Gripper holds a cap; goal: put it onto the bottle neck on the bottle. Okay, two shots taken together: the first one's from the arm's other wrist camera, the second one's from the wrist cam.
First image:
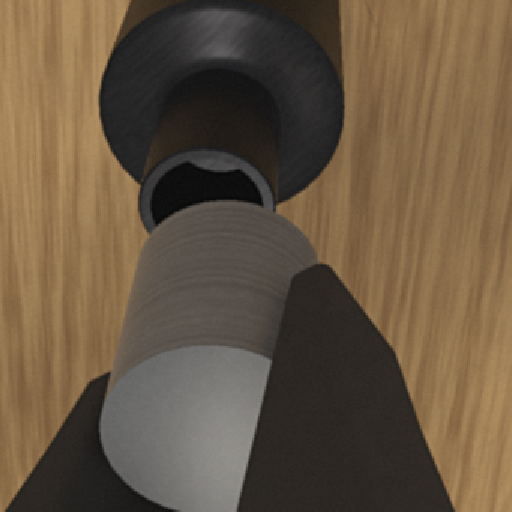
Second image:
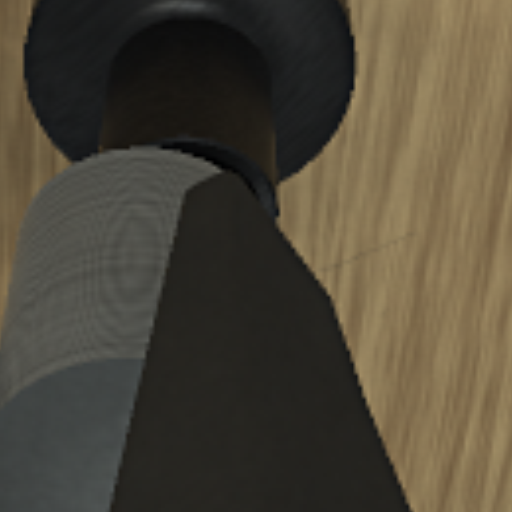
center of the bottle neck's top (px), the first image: [207, 208]
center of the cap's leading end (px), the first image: [229, 278]
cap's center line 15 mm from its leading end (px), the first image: [218, 375]
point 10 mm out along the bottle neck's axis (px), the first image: [198, 261]
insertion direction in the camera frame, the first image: [-0.01, -0.45, 0.89]
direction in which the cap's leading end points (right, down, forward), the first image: [-0.01, -0.45, 0.89]
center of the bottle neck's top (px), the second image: [185, 216]
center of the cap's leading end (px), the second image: [145, 251]
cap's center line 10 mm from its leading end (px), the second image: [139, 341]
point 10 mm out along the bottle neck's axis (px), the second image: [183, 296]
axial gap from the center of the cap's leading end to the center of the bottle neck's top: 8.6 mm
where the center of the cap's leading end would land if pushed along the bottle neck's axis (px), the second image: [149, 184]
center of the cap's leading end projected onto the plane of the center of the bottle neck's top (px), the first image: [234, 232]
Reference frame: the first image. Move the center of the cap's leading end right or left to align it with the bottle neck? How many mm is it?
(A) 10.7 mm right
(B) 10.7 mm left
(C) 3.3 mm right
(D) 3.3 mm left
D
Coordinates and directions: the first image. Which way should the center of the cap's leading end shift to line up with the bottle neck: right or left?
left
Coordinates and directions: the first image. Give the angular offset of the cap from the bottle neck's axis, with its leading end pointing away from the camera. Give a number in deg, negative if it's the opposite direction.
0
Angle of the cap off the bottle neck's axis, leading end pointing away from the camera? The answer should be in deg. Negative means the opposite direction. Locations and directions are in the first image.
0
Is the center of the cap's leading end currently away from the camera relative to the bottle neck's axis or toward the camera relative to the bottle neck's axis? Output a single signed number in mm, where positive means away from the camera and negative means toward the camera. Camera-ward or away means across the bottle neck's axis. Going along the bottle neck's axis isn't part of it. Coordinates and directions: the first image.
2.7
